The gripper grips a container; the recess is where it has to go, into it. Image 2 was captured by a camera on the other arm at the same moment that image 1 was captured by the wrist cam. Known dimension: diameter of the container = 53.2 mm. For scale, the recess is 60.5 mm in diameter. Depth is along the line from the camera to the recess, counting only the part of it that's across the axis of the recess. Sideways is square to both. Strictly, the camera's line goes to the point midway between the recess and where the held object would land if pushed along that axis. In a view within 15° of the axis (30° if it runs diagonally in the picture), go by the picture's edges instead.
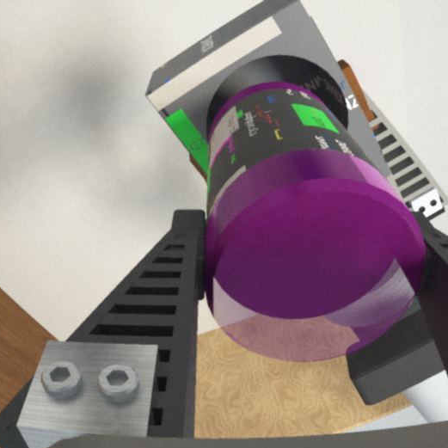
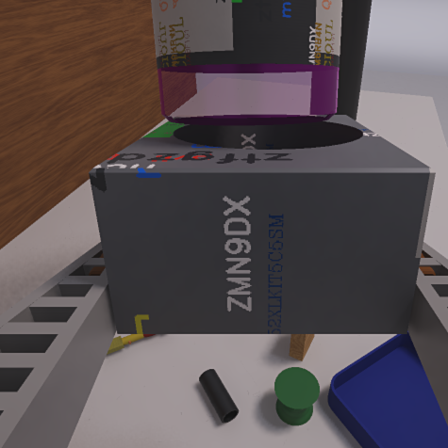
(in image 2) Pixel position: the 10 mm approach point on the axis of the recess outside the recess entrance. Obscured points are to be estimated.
(268, 98)

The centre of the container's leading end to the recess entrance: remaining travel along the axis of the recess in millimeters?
4.1 mm

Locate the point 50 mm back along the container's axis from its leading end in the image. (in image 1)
(292, 198)

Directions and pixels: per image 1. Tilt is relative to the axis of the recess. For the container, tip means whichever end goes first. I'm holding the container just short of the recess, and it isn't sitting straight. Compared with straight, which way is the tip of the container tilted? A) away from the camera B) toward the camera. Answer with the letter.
A

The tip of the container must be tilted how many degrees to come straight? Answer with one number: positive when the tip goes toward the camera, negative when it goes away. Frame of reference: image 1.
+4°

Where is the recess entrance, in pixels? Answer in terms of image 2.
(267, 130)

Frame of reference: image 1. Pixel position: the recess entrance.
(279, 125)

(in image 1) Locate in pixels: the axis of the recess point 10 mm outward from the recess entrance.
(283, 134)

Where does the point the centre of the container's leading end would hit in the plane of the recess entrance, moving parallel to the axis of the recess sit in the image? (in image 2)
(249, 132)

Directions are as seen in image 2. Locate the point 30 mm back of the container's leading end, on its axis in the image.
(247, 10)

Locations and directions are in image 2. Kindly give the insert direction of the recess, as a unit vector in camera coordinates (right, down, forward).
[0.00, 0.92, 0.39]

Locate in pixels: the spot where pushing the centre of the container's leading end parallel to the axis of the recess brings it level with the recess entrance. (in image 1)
(271, 139)

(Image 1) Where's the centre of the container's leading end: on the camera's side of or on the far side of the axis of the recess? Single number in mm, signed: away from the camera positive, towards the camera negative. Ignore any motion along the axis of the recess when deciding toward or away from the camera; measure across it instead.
4.4

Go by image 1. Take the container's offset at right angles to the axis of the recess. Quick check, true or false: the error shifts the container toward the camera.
False

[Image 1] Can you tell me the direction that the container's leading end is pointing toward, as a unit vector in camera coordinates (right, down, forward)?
[0.00, -0.52, 0.86]

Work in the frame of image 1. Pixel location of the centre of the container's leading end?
(273, 143)

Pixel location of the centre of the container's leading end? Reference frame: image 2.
(249, 118)
